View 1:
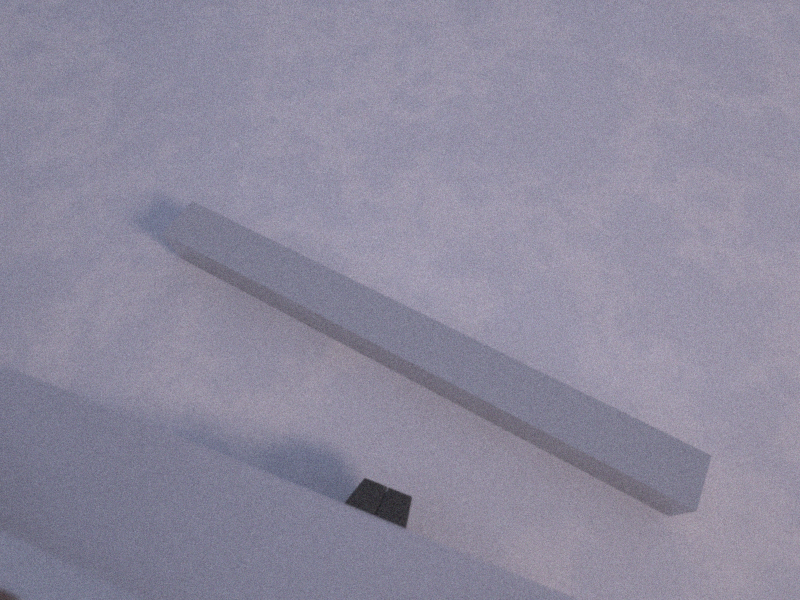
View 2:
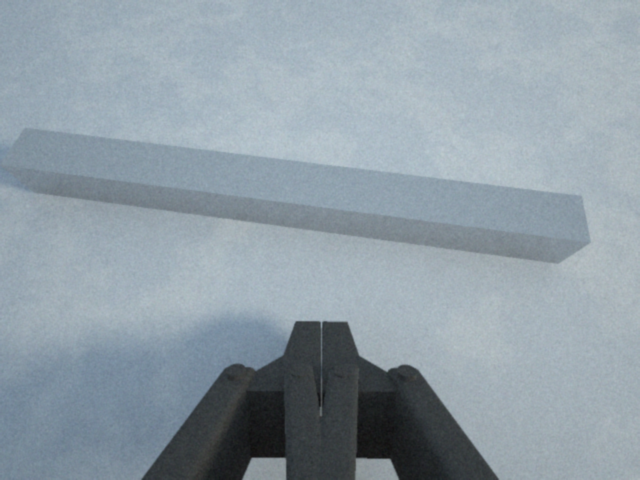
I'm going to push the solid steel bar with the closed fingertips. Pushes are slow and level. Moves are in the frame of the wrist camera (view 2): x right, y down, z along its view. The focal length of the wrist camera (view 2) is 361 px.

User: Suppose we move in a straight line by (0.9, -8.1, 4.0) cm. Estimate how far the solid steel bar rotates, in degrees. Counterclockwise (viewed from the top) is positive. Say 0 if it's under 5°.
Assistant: 25

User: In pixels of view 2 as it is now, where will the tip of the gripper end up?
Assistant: (342, 133)

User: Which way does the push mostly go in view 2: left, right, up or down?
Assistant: up

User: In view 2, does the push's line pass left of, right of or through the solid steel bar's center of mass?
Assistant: Right of it
